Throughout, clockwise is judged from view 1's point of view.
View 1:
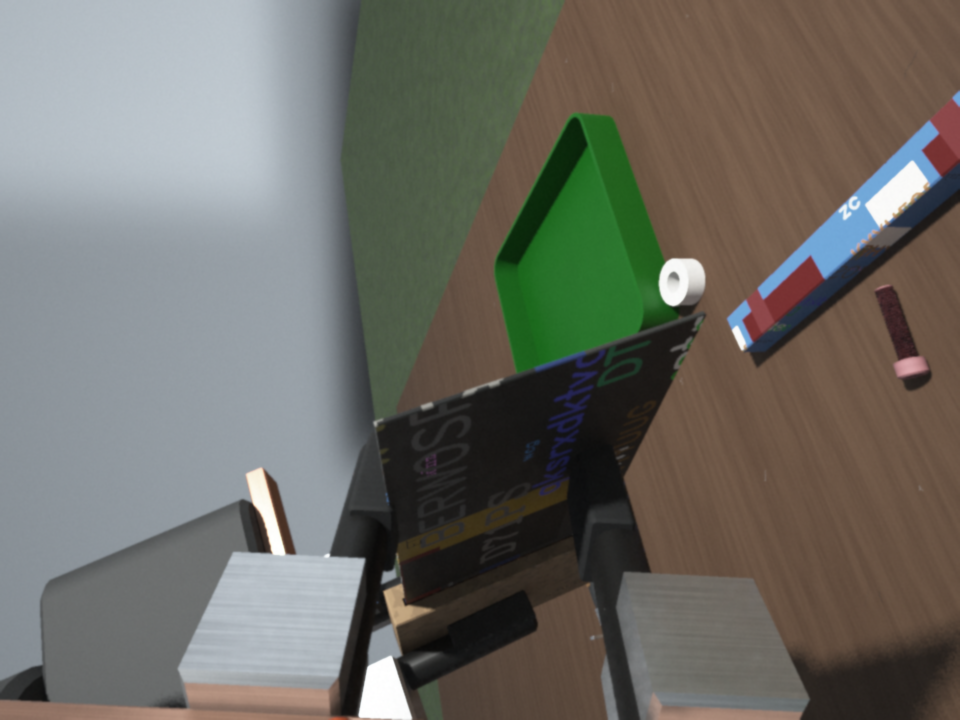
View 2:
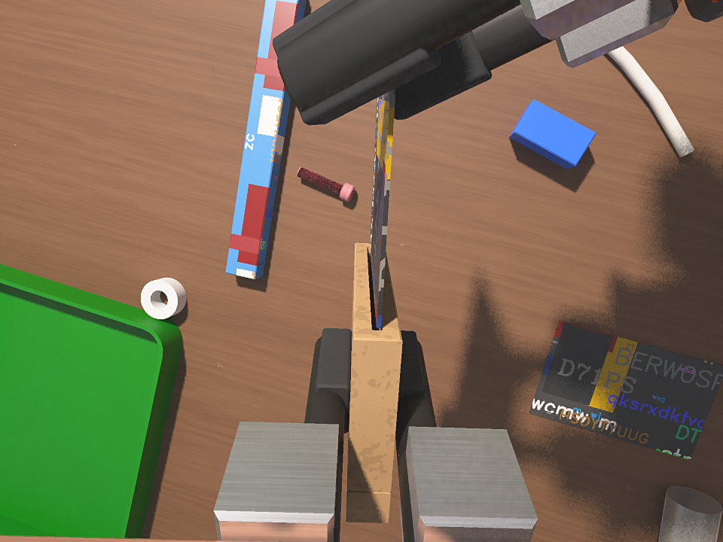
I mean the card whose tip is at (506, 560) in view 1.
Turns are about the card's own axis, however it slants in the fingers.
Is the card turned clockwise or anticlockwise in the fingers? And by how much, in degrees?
25.4° anticlockwise
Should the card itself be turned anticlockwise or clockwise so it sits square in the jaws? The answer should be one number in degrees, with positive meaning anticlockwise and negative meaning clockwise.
-25.4
